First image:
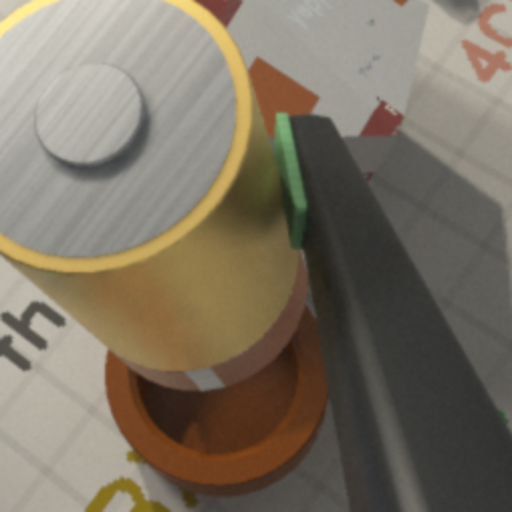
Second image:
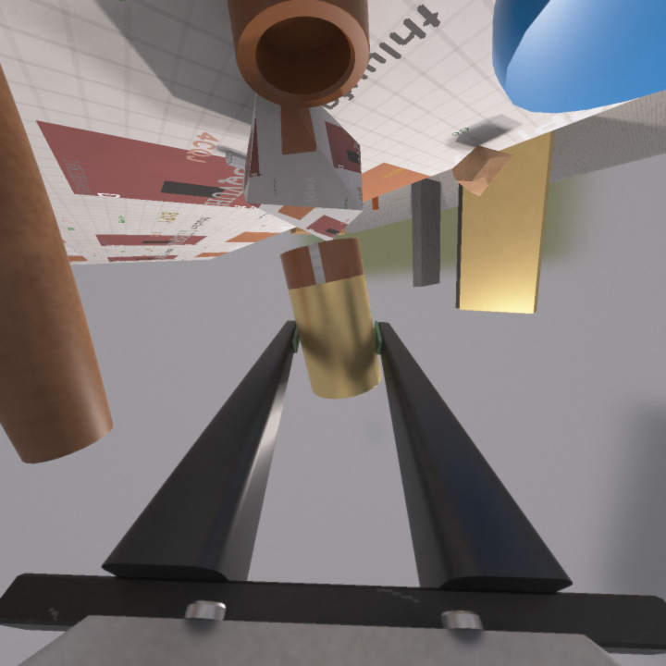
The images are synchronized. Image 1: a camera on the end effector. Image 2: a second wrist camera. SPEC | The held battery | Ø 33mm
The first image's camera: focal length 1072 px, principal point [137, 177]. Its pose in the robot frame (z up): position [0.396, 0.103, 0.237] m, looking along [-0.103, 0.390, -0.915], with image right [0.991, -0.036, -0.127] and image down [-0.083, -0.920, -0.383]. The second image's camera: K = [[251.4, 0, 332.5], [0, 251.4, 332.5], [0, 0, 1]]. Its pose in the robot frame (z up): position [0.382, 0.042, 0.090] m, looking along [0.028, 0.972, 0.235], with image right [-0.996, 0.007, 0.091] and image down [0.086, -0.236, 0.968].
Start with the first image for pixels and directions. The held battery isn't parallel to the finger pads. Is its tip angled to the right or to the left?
right

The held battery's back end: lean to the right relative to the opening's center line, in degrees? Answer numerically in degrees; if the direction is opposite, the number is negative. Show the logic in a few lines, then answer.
Tip at [198, 283]
50 mm back along its center line: [118, 158]
If it were straight, that would be at [165, 150]
The difference has a component of 47.6 px to the left
At about 8.99 px/mm, that's 47.6 / 8.99 = 5.3 mm
Its back end leans asin(5.3 / 50) = 6° that way, so its tip points to the right
Final answer: -6

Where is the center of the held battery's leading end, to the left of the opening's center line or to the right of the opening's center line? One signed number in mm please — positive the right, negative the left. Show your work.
Tip at [198, 283], opening at [216, 369]
Gap along the axis ≈ 61.4 mm
Pushed straight in, it lands at [221, 370]
Its miss has a component of 5.2 px to the right
Scale that way ≈ 4.87 px/mm
Offset = 5.2 / 4.87 = 1.1 mm
Final answer: 1.1
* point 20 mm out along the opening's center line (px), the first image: [209, 346]
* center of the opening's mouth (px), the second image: [304, 66]
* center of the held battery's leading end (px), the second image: [319, 247]
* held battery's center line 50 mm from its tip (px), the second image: [341, 359]
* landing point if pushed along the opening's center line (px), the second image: [301, 66]

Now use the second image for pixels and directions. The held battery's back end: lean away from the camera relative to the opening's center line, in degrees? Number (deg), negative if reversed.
-1
